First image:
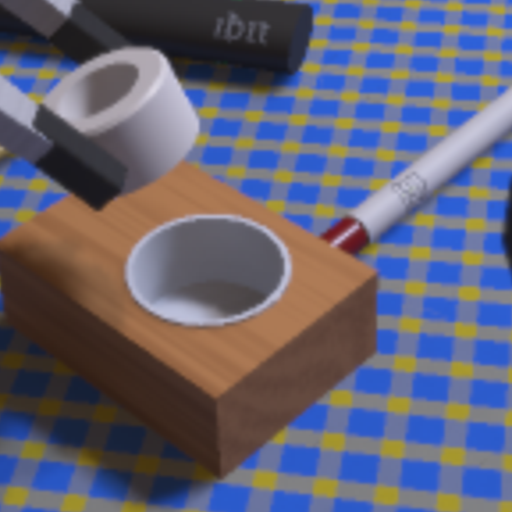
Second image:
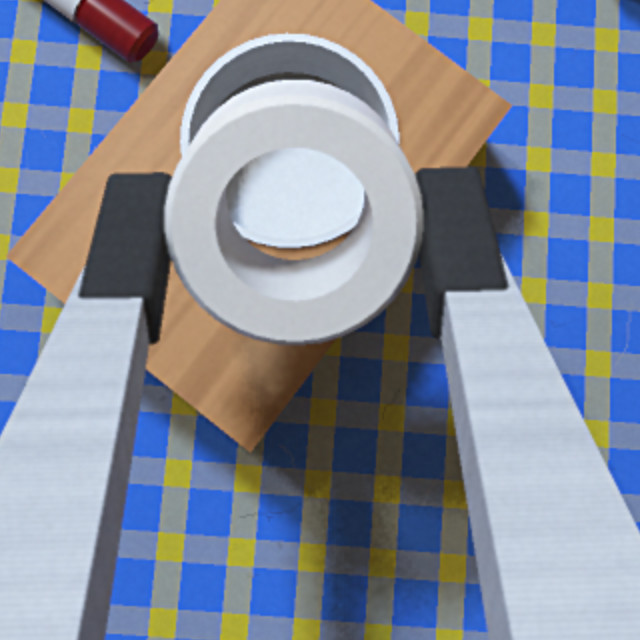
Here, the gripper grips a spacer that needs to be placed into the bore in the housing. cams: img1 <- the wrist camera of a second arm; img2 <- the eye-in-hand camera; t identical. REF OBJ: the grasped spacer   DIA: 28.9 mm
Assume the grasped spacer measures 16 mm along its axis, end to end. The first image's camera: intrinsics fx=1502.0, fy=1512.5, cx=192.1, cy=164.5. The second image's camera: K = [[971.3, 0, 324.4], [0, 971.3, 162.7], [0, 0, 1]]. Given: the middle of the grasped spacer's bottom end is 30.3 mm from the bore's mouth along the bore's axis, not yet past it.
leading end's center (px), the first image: (133, 151)
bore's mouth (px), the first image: (208, 267)
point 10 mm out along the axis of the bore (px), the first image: (205, 230)
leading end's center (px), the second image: (295, 193)
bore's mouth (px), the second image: (290, 138)
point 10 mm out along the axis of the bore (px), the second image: (290, 124)
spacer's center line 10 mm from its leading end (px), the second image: (294, 213)
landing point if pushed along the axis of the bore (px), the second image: (293, 222)
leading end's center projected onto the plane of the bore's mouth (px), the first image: (144, 266)

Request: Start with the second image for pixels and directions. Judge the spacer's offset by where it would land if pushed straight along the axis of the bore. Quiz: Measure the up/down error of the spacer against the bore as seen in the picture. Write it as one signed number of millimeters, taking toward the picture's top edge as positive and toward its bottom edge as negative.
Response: -13 mm

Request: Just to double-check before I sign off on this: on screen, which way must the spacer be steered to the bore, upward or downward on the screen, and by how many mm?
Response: Upward, 13 mm

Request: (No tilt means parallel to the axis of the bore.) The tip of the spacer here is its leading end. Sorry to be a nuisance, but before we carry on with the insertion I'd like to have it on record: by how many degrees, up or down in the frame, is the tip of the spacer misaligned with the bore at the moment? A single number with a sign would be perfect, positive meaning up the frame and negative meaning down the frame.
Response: +22°

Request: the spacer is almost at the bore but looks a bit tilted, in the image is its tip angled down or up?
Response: its tip is angled up.

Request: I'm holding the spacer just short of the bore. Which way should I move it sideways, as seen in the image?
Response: Left.

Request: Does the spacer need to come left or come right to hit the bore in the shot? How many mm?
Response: Left, 1 mm
